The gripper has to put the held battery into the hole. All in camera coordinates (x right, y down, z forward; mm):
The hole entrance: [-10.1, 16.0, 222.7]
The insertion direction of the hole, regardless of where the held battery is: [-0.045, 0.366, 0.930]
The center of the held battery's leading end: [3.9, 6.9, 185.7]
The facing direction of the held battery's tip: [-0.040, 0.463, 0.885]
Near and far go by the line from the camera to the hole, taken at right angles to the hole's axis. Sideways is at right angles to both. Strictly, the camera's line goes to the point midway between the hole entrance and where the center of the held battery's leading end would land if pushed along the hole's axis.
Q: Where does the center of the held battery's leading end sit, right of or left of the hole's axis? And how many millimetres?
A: 13 mm right
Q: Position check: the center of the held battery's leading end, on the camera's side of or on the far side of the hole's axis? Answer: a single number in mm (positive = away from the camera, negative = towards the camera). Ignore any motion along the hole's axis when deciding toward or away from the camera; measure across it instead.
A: -4
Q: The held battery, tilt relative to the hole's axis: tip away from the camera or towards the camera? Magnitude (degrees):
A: 6 degrees towards
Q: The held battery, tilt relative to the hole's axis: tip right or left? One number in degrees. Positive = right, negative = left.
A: 1
